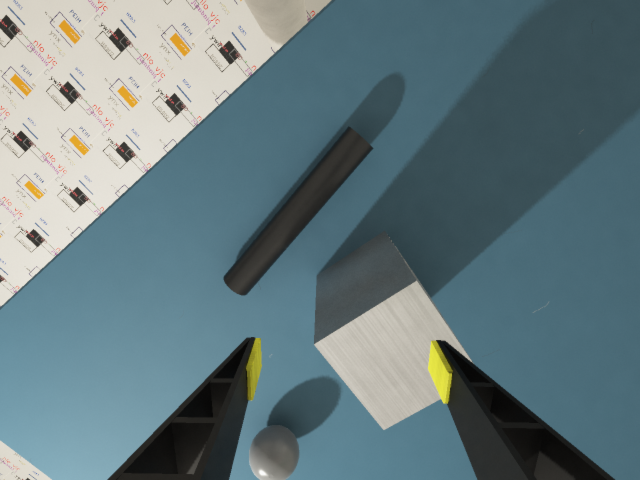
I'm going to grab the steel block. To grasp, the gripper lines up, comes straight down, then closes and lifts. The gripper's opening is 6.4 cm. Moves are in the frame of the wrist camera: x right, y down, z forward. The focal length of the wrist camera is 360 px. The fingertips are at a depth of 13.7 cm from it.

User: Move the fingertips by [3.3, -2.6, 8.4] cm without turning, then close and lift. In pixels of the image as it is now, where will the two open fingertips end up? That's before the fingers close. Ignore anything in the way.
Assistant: [337, 267] and [441, 269]

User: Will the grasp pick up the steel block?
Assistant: No.
